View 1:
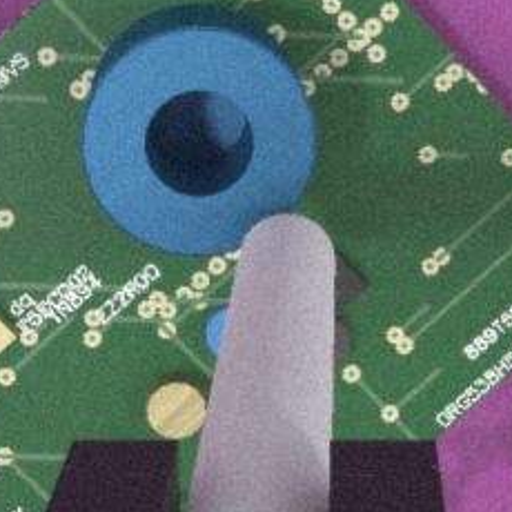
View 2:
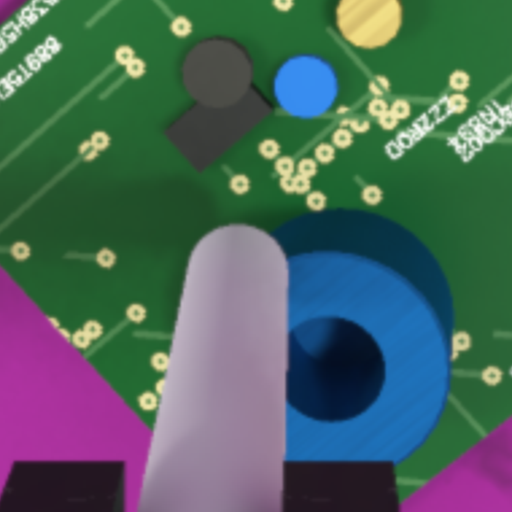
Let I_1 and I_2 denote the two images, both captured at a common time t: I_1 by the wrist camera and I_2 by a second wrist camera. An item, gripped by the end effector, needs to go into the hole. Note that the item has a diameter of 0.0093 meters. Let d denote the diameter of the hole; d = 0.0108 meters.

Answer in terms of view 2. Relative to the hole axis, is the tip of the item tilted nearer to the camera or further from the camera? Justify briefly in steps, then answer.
If it were straight, the item would be seen about 18° from end-on
It's seen about 17° from end-on
Its tail end leans 18 - 17 = 1° nearer to the camera, so its tip points further from the camera
Answer: further

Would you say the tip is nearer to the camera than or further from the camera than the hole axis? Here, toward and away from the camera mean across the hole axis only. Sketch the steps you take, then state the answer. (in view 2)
View 2: tip at (237, 273), hole at (329, 369)
View 1: tip at (286, 260), hole at (199, 143)
Let g be the gap along the axis, d the offset away from view 2's camera, and s the offset to the right in view 2
s ≈ -11.2 mm
In view 2 it looks -6.6 mm out along the axis: 0.35 g + 0.93 d + 0.09 s = -6.6
In view 1 it looks 12.1 mm out along the axis: 0.21 g - 0.91 d - 0.37 s = 12.1
Solving: g = 4.5 mm, d = -7.7 mm
Answer: nearer

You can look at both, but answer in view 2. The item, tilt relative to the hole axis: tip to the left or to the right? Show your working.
Tip at (237, 273)
50 mm back along its center line: (213, 489)
If it were straight, that would be at (138, 490)
The difference has a component of 71.3 px to the right
At about 15.11 px/mm, that's 71.3 / 15.11 = 4.7 mm
Its tail end leans asin(4.7 / 50) = 5° that way, so its tip points to the left
Answer: left
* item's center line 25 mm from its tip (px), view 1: (277, 346)
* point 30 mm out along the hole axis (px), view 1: (206, 222)
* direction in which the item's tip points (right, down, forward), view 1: [0.00, -0.19, 0.98]
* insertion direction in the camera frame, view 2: [0.10, -0.19, 0.98]
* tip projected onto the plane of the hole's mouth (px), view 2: (244, 259)
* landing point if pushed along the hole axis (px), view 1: (283, 247)
